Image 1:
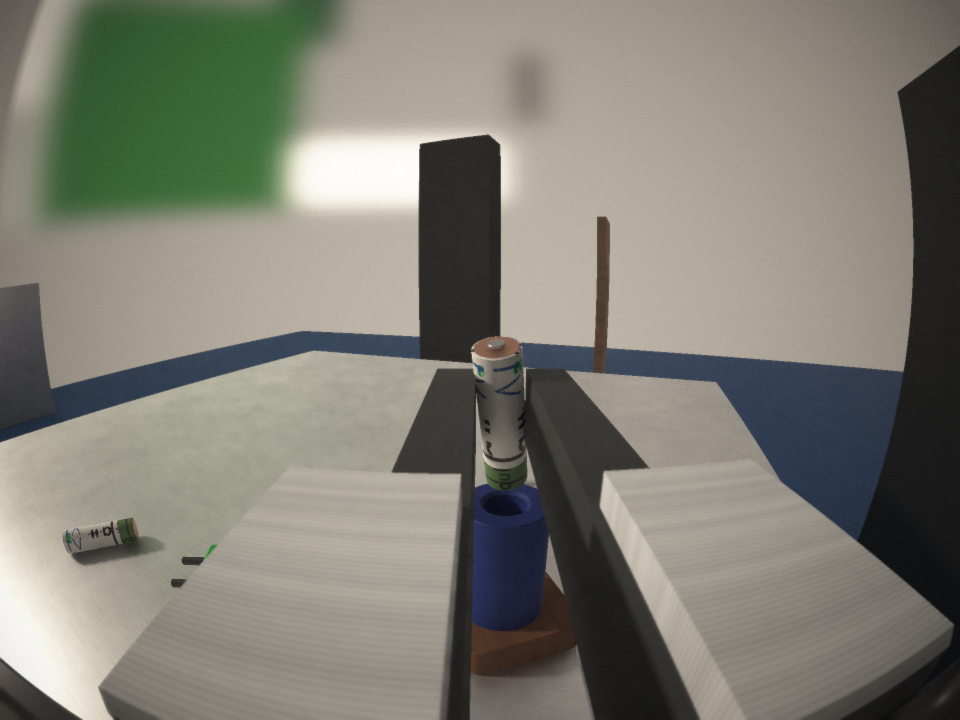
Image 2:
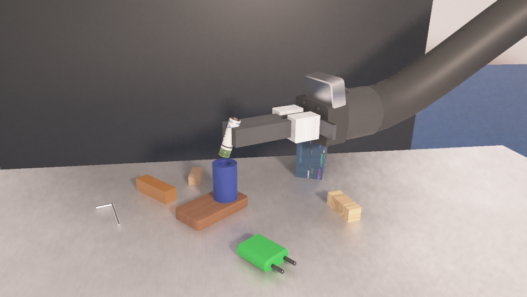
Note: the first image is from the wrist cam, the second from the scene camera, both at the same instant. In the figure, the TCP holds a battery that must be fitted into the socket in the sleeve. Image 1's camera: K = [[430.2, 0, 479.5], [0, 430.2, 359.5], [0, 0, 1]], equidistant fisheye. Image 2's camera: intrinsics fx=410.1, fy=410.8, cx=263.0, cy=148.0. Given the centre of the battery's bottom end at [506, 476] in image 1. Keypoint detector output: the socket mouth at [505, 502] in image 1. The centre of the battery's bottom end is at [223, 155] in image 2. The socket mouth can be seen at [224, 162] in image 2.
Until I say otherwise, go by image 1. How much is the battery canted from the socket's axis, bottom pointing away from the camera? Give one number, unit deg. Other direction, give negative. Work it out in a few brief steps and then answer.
If it were straight, the battery would be seen about 63° from end-on
It's seen about 46° from end-on
Its tail end leans 63 - 46 = 17° towards the camera, so its bottom points away from the camera
So: 17
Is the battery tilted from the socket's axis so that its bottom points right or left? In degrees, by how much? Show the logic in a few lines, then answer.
Bottom at [506, 476]
50 mm back along its center line: [496, 346]
If it were straight, that would be at [509, 331]
The difference has a component of 11.9 px left
At about 3.38 px/mm, that's 11.9 / 3.38 = 3.5 mm
Its tail end leans asin(3.5 / 50) = 4° that way, so its bottom points right
So: right, 4 deg
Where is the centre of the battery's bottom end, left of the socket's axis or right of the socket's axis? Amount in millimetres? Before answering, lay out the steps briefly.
Bottom at [506, 476], socket at [505, 502]
Gap along the axis ≈ 10.0 mm
Pushed straight in, it lands at [505, 501]
Its miss has a component of 0.4 px right
Scale that way ≈ 2.84 px/mm
Offset = 0.4 / 2.84 = 0.1 mm
So: right, 0.1 mm
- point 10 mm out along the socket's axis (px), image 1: [506, 477]
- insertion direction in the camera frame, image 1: [0.00, 0.98, 0.20]
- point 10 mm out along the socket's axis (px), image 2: [224, 155]
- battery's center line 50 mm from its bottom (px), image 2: [235, 119]
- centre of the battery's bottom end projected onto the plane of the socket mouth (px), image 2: [224, 162]
